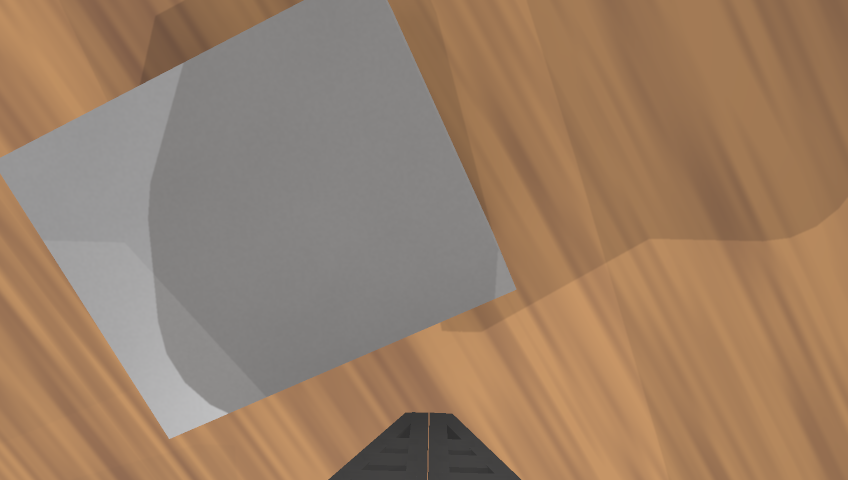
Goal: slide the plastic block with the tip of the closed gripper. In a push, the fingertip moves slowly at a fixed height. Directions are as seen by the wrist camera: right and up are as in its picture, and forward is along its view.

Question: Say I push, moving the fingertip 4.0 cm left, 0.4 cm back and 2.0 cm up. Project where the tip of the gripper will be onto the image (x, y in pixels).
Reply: (229, 340)

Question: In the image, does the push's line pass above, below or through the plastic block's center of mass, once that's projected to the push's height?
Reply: Below it

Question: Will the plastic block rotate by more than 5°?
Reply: Yes.

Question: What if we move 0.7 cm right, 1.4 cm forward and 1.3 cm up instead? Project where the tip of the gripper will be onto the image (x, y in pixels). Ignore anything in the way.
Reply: (458, 359)
